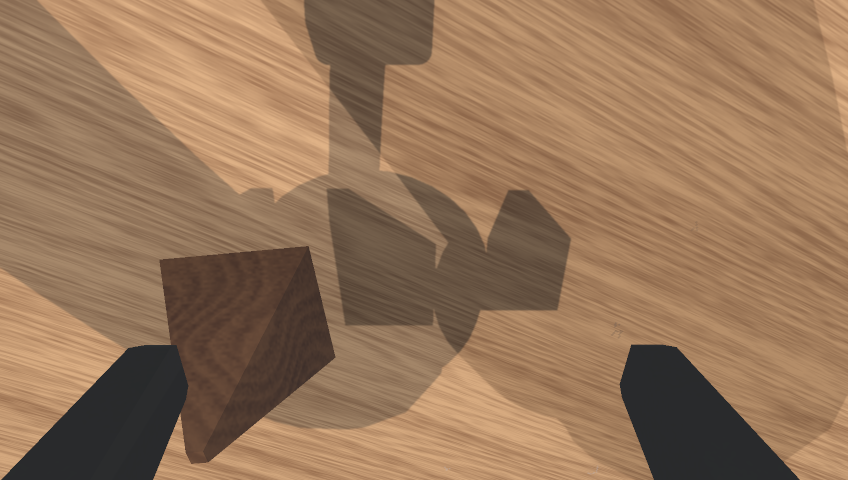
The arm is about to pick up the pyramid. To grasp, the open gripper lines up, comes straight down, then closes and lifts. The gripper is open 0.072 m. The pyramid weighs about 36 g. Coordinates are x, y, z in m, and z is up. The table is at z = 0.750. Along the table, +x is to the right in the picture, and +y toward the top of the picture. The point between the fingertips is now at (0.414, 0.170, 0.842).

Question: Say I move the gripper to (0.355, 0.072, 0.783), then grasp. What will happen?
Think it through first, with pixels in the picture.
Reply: Open fingertips: (135, 453) and (345, 451)
Their height above the table: 0.033 m
Way in: clear.
Between the pads: nothing. They close 0.016 m to the side of it.
Answer: The fingers miss it, and close on air.

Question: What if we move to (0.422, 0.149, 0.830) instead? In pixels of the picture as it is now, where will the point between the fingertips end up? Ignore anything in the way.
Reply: (451, 398)

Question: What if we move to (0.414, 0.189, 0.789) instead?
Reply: (406, 134)

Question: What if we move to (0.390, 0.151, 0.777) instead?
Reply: (321, 248)

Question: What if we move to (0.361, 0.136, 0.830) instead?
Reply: (160, 445)

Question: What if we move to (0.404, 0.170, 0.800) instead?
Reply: (362, 234)

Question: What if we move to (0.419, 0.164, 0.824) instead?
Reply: (435, 321)
